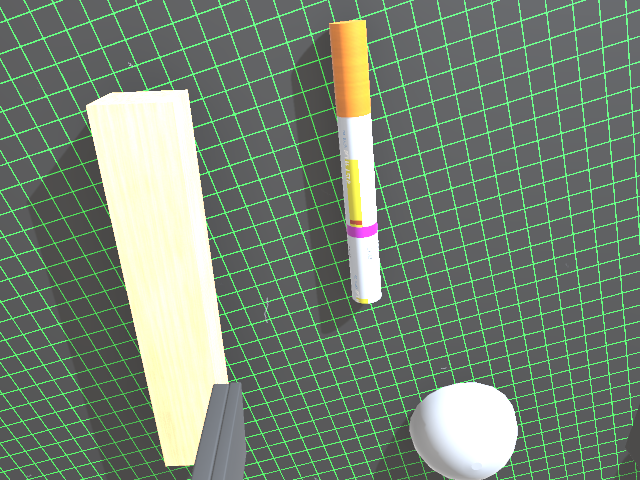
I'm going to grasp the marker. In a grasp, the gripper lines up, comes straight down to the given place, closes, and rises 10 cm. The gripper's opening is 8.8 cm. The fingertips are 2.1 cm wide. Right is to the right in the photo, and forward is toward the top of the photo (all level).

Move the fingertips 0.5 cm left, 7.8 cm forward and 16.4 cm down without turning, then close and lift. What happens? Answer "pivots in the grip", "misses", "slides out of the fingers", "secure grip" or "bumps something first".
secure grip
